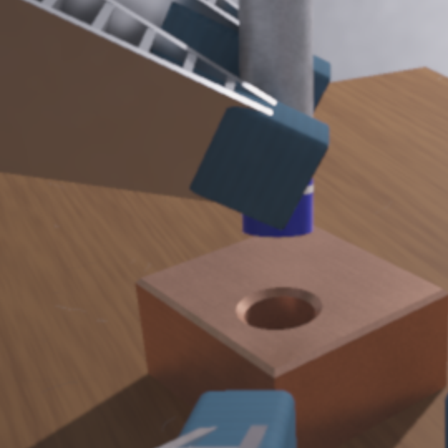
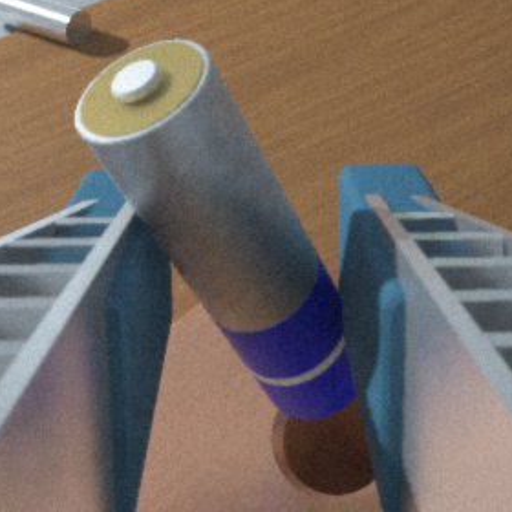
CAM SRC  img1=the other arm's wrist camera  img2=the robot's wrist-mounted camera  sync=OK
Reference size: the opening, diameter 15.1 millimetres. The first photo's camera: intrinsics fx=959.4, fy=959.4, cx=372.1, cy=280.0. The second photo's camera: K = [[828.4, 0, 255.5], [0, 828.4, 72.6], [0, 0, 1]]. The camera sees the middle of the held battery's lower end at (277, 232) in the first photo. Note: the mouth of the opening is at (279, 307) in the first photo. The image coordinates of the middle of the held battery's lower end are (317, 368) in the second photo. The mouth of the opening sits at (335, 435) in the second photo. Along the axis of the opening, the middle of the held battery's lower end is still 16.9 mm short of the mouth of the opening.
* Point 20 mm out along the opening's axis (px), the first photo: (274, 221)
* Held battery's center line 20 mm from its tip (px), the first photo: (276, 133)
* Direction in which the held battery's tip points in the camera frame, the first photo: [-0.01, 0.97, 0.22]
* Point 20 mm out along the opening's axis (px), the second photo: (326, 356)
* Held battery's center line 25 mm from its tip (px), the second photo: (242, 248)
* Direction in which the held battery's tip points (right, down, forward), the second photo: [0.38, 0.73, 0.57]
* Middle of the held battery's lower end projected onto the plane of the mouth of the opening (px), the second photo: (325, 433)
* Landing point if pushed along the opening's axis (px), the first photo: (281, 304)
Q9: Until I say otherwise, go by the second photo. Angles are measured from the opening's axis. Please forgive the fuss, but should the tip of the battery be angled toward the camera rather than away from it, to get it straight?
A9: No
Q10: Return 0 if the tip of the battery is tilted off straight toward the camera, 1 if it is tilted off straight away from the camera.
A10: 0
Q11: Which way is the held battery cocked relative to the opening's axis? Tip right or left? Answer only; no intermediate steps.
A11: Right
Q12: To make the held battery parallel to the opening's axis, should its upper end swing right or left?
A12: Right
